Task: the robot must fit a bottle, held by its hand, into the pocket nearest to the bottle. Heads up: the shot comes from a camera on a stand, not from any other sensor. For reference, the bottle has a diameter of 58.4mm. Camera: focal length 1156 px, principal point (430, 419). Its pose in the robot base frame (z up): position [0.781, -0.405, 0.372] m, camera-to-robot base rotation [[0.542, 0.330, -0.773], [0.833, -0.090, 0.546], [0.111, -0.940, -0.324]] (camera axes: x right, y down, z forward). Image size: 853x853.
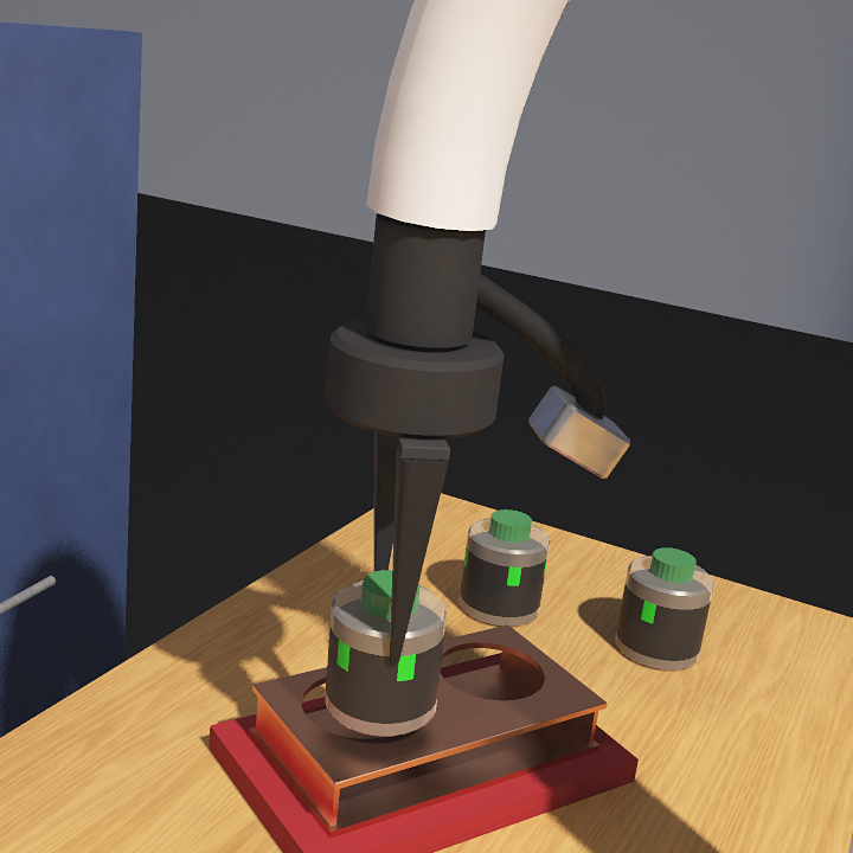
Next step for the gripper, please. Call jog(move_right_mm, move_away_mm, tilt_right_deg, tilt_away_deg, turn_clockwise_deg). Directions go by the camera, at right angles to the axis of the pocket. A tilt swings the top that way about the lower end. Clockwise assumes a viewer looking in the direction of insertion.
jog(-11.2, 10.6, 1, 1, 0)

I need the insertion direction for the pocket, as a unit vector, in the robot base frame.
[0.00, 0.00, -1.00]

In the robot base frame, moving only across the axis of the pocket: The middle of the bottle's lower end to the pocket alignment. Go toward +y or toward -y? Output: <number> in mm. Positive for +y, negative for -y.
-3.4

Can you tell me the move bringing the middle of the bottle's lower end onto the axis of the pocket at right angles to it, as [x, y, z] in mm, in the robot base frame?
[-15.0, -3.4, 0.0]
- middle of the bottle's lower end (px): (380, 704)
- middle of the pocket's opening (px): (359, 704)
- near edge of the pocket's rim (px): (355, 738)
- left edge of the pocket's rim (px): (301, 698)
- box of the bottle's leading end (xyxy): [329, 675, 431, 736]
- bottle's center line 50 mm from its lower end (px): (388, 621)
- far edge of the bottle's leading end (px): (383, 676)
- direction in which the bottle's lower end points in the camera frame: [-0.09, 0.93, 0.35]
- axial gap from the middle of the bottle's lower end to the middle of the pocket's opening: 8.1 mm
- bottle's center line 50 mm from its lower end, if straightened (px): (390, 620)
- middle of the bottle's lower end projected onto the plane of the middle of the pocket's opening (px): (379, 718)
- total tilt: 1.8°
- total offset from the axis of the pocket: 15.4 mm
